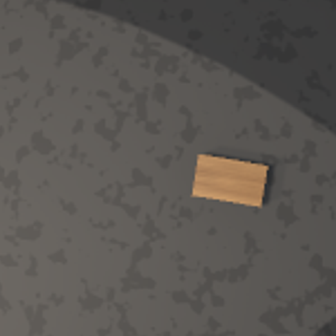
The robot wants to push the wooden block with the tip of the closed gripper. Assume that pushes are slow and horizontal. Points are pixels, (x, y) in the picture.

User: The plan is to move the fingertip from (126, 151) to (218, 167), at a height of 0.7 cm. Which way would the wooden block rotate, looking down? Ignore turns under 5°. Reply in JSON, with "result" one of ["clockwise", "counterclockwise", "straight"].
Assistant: {"result": "clockwise"}
